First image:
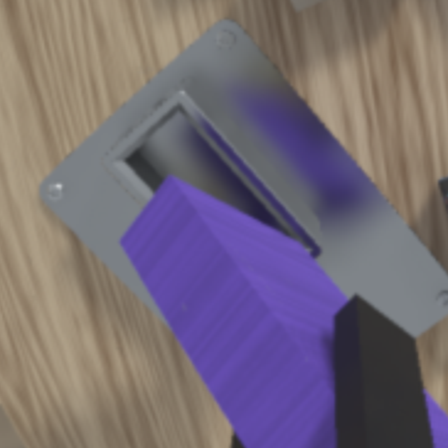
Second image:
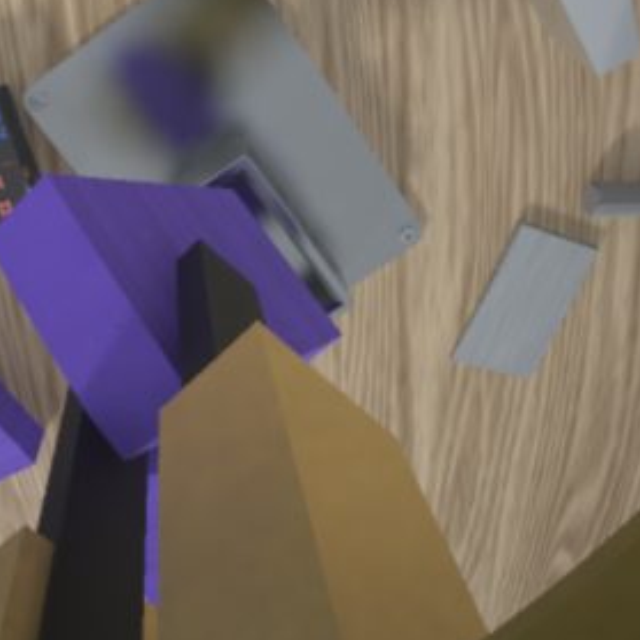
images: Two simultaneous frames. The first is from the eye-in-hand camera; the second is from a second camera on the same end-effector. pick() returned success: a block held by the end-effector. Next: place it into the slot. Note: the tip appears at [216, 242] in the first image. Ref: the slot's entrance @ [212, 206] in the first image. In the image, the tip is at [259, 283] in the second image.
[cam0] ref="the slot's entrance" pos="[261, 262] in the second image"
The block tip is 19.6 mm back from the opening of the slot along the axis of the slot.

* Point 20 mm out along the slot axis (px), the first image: [206, 232]
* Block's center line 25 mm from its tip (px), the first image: [262, 304]
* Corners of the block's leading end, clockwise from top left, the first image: [169, 174], [300, 243], [254, 297], [118, 241]
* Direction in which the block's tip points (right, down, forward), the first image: [-0.52, -0.62, 0.59]
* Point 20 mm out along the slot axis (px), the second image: [267, 293]
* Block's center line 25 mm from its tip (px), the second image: [219, 291]
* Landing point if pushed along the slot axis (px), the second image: [254, 253]
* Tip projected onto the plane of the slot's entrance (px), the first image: [221, 216]
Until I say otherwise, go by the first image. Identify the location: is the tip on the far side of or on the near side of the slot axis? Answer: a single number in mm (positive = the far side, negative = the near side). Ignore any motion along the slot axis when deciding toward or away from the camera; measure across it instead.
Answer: 2.1
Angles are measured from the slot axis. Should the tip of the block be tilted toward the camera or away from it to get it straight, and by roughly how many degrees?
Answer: Away from the camera, 12°
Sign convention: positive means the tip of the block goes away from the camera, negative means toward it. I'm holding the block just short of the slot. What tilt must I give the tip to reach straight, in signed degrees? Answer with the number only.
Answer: 12
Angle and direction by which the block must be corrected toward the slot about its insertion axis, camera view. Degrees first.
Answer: 9° clockwise
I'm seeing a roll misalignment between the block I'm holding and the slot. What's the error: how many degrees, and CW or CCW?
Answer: 9° CCW
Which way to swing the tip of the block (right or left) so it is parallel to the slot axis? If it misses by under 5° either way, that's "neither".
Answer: Right
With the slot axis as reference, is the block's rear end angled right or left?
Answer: Right
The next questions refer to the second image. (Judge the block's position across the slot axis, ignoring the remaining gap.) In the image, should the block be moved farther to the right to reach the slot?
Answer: Yes
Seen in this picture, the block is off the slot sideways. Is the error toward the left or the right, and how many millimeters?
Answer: Toward the left, 1.6 mm
